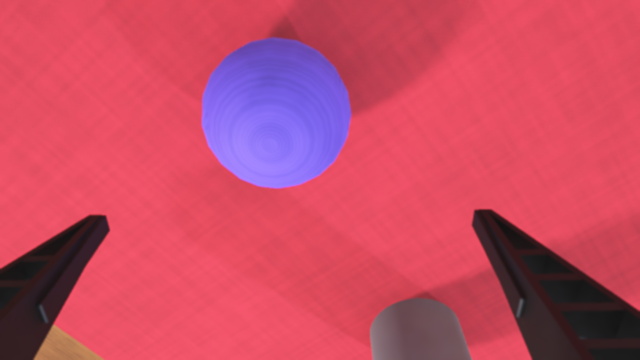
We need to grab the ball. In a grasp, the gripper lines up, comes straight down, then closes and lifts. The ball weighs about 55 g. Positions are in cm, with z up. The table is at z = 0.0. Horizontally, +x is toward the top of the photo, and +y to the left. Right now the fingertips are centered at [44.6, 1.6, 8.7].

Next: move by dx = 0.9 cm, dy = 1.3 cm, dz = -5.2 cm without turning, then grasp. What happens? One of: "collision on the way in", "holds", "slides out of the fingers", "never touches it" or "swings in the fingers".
holds
